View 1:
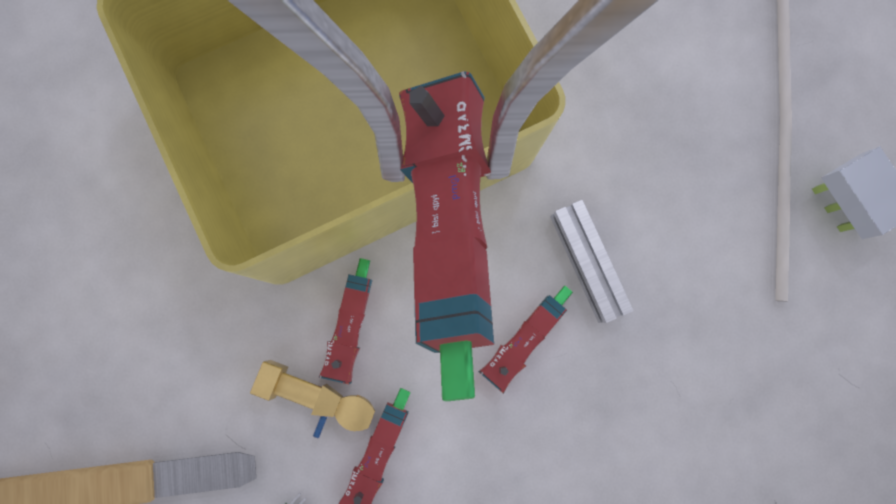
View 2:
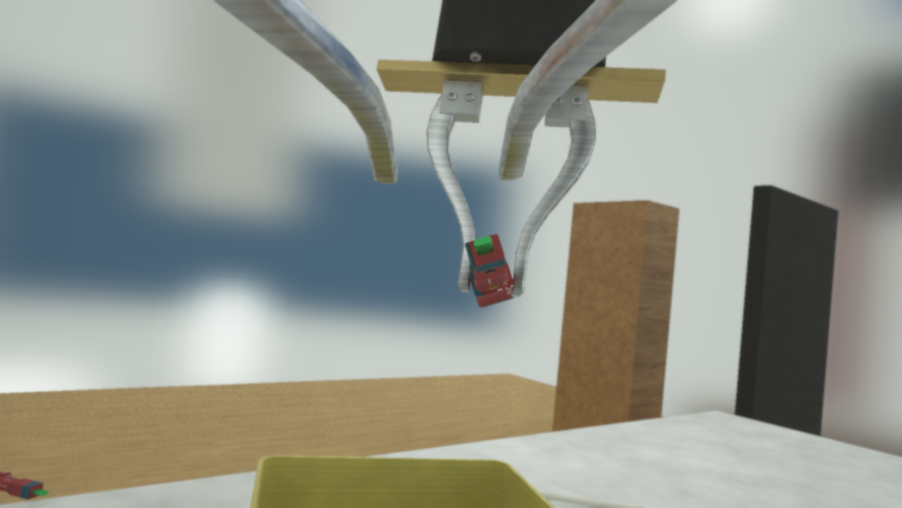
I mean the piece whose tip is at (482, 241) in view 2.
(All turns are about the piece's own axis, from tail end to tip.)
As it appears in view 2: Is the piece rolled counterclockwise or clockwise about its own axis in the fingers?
counterclockwise
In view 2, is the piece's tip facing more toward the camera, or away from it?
toward
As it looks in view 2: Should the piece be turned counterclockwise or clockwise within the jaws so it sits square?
clockwise
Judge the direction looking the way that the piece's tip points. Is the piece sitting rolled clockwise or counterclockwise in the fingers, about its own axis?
clockwise
